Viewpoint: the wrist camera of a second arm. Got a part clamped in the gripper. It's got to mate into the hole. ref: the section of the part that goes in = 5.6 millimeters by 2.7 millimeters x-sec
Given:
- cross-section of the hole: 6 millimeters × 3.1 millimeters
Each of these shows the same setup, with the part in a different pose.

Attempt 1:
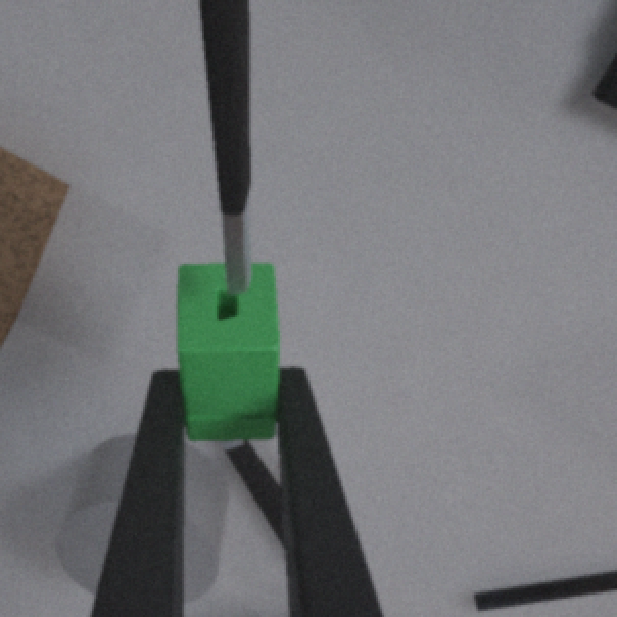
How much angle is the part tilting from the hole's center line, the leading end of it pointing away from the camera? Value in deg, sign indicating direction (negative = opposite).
0
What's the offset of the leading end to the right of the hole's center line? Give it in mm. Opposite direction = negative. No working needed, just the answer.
2
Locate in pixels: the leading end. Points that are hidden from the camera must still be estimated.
[240, 282]

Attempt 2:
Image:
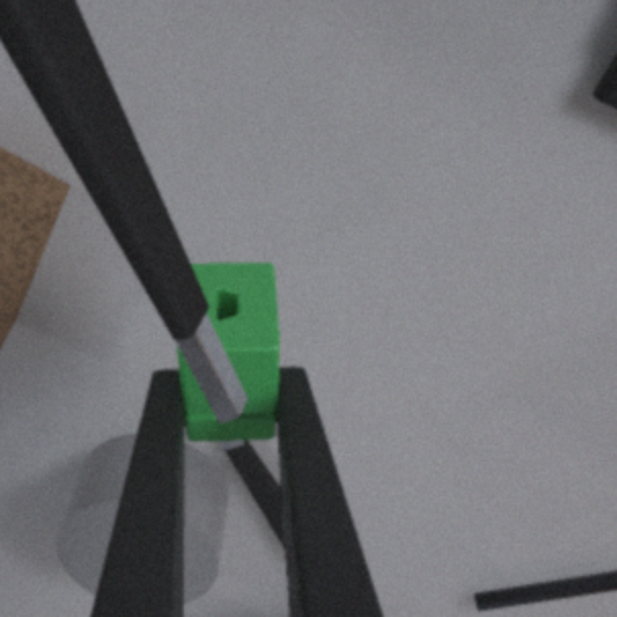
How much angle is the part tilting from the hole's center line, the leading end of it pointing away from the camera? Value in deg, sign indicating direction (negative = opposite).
-14
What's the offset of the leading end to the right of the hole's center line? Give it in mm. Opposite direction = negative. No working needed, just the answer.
1
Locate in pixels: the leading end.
[234, 408]
